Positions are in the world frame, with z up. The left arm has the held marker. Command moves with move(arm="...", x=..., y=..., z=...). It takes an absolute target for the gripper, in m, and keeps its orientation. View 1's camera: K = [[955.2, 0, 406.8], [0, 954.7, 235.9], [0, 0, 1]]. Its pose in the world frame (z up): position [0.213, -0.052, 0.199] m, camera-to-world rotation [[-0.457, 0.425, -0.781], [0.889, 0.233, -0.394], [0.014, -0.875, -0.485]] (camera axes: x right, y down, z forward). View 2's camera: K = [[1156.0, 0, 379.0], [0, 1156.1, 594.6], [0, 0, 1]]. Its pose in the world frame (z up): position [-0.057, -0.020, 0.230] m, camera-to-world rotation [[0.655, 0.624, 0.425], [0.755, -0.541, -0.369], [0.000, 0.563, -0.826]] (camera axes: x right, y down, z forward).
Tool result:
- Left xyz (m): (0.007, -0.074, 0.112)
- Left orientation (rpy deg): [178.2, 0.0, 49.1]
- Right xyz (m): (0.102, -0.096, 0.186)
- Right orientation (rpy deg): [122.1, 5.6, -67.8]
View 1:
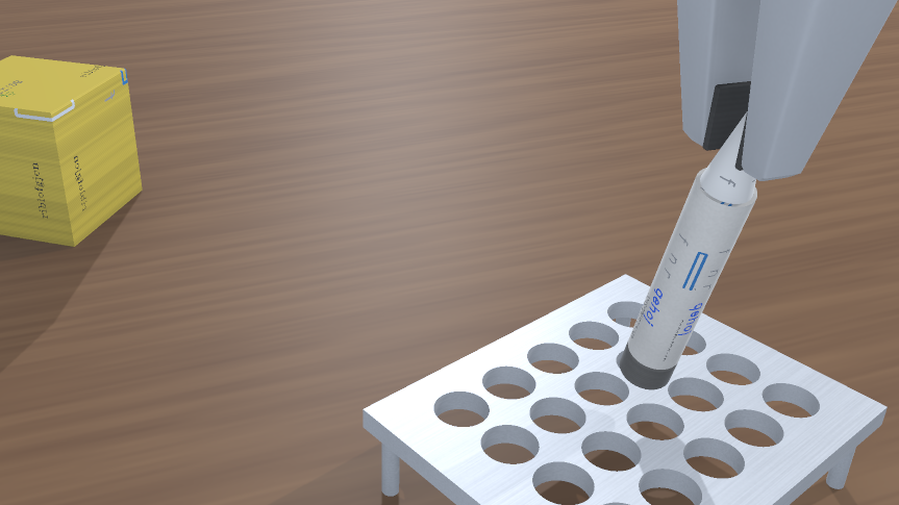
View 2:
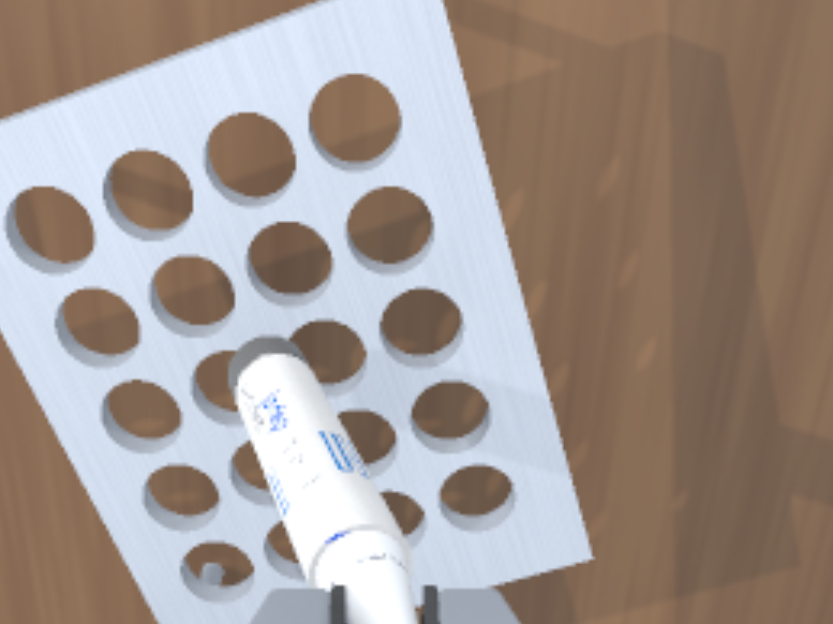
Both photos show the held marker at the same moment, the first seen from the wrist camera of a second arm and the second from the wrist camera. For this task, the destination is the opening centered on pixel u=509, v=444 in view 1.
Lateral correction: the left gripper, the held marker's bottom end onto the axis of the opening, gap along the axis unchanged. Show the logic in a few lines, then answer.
Now at (0.007, -0.074, 0.112)
Move by (0.035, -0.025, 0.000)
x: 0.007 + 0.035 = 0.042
y: -0.074 - 0.025 = -0.099
z: 0.112 + 0.000 = 0.112
Answer: move(arm="left", x=0.042, y=-0.099, z=0.112)
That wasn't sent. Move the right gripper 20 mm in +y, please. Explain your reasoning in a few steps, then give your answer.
Now at (0.102, -0.096, 0.186)
Move by (0.000, 0.020, 0.000)
x: 0.102 + 0.000 = 0.102
y: -0.096 + 0.020 = -0.076
z: 0.186 + 0.000 = 0.186
Answer: move(arm="right", x=0.102, y=-0.076, z=0.186)
